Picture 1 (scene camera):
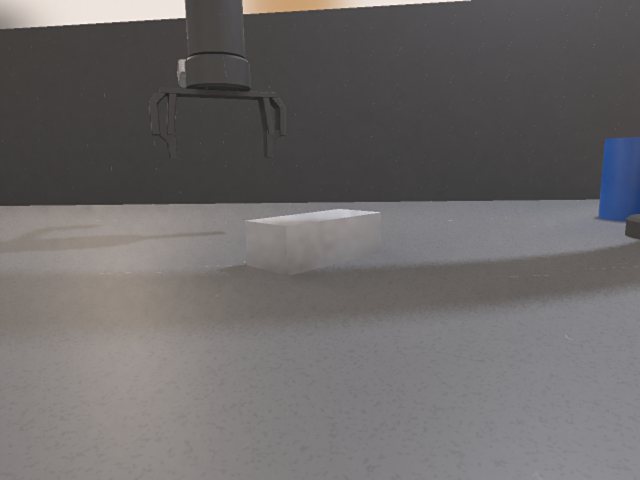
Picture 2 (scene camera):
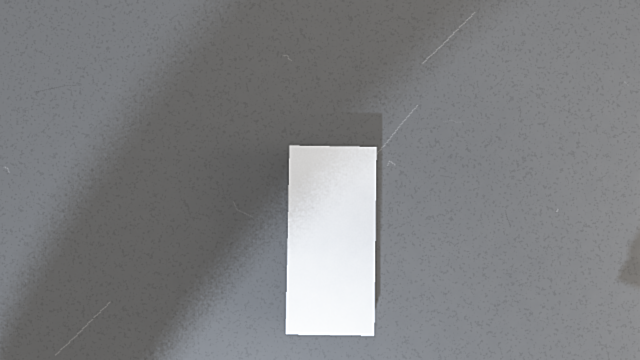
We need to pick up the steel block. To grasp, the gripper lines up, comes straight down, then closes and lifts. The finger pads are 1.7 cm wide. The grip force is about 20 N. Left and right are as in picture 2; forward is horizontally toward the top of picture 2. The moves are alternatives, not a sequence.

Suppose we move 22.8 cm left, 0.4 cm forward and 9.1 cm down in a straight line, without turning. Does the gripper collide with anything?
Yes.

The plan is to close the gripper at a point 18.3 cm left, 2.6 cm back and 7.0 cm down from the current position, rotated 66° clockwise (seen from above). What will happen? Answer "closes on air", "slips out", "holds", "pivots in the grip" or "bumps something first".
pivots in the grip
